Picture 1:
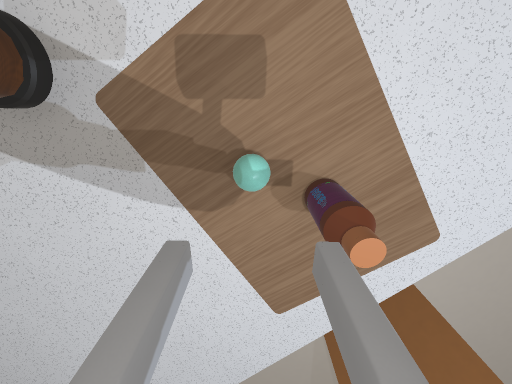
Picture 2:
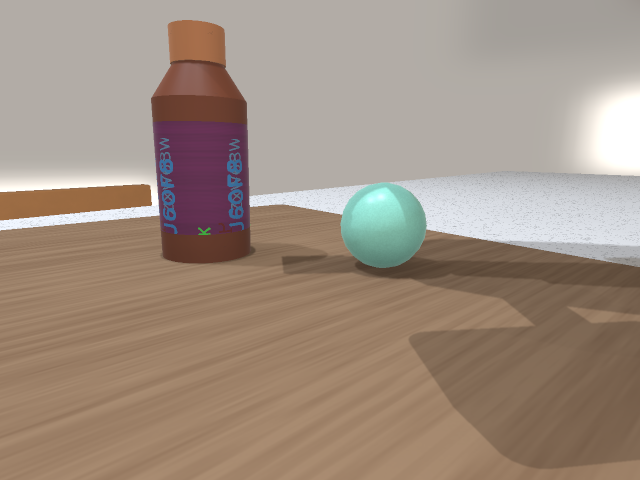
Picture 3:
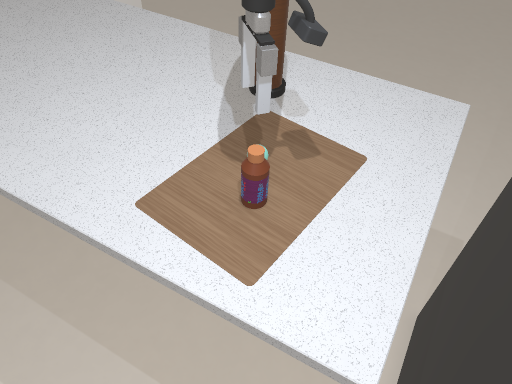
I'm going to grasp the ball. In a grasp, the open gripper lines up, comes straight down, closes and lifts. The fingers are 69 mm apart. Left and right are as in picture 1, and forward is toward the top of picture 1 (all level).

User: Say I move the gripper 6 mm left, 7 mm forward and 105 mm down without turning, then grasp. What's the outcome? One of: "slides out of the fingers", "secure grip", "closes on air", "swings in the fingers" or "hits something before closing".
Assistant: closes on air
